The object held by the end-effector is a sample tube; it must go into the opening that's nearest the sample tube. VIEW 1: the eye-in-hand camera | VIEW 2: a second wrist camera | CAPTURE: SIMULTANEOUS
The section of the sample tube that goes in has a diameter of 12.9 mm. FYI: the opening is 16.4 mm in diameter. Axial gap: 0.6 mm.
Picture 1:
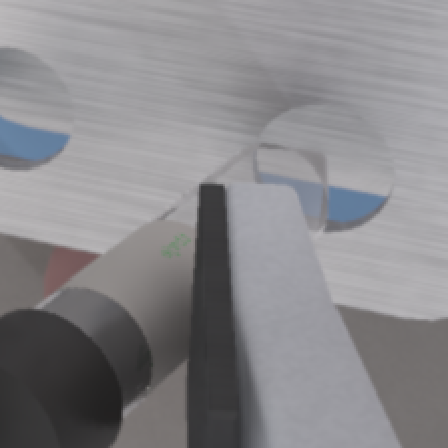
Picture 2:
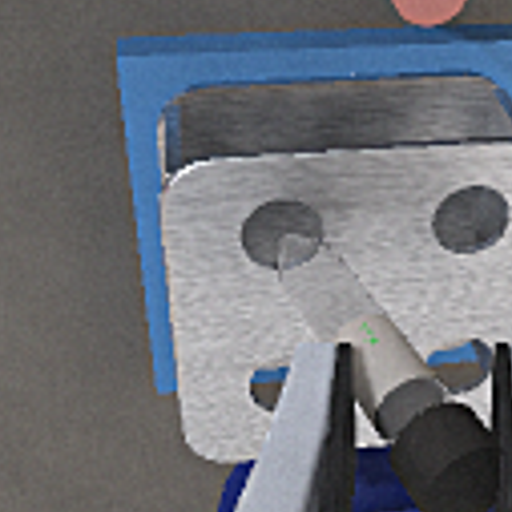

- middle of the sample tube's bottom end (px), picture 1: (315, 163)
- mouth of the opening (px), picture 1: (322, 169)
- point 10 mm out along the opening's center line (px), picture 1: (310, 206)
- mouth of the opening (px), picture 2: (282, 235)
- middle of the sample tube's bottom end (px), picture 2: (287, 240)
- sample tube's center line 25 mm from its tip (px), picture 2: (339, 311)
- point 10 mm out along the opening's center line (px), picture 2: (288, 263)
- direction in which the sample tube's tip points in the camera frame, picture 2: [-0.46, -0.52, 0.72]
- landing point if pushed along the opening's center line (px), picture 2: (287, 238)
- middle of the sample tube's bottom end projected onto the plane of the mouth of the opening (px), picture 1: (316, 161)
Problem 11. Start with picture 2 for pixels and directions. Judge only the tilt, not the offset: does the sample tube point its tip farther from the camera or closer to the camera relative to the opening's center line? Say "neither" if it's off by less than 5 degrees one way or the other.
neither
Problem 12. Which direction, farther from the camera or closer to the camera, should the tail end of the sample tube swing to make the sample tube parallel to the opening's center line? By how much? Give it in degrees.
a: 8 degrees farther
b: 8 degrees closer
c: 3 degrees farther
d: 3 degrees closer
d
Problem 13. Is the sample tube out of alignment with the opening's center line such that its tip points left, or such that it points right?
left
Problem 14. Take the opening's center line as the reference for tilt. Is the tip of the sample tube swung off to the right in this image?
No.
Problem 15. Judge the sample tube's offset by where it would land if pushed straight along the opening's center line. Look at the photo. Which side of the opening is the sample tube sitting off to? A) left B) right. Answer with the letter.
B
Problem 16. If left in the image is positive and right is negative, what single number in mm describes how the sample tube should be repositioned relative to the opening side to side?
+0.7 mm
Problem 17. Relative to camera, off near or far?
Far
